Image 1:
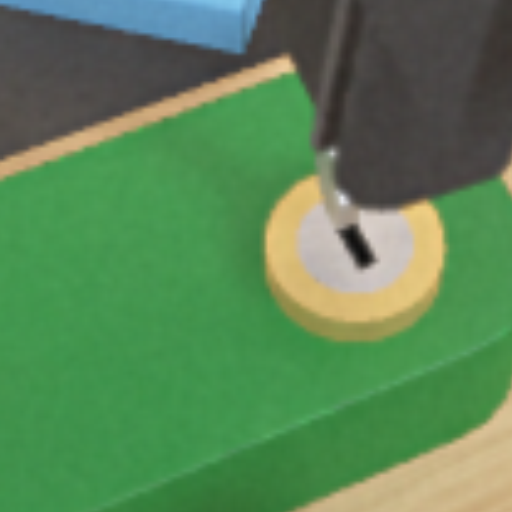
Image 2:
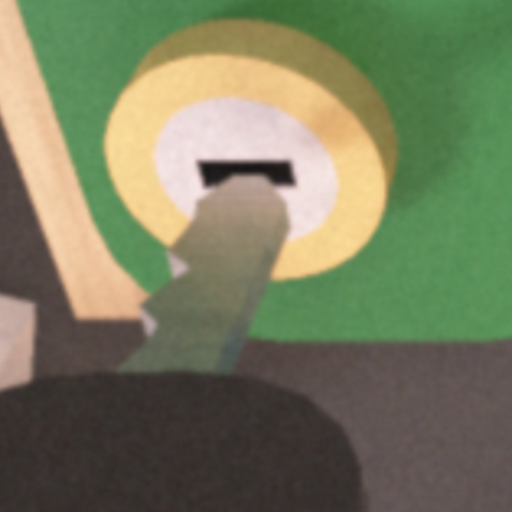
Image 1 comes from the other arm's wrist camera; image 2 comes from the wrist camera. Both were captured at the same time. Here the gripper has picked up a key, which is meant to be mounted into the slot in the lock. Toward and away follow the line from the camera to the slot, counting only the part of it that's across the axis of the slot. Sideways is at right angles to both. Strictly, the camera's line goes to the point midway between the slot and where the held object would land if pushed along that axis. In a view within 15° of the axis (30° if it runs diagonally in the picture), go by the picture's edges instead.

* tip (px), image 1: x=340, y=219
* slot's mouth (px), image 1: x=355, y=242
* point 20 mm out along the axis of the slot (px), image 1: x=361, y=139
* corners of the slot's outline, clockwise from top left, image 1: x=331, y=222, x=351, y=213, x=379, y=263, x=358, y=271
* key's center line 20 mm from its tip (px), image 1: x=335, y=115
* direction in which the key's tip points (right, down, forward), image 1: [0.05, 0.57, 0.82]
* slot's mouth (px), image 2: x=247, y=173
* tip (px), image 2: x=252, y=189
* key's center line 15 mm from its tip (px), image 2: x=186, y=328
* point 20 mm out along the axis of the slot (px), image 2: x=160, y=371
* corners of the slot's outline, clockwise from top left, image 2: x=195, y=159, x=291, y=158, x=298, y=187, x=203, y=187
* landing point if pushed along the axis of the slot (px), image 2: x=264, y=160
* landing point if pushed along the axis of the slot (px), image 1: x=339, y=235
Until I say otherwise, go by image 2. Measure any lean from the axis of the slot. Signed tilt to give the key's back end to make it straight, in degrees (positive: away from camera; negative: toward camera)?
+2.9°
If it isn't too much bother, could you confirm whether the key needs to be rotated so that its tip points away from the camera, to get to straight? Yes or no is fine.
No
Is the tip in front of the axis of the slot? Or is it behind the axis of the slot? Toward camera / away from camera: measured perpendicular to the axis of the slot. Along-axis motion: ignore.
in front
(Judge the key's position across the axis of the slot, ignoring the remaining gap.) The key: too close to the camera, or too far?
Too close
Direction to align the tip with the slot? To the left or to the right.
left
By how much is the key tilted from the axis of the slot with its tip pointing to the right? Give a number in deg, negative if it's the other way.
1.1
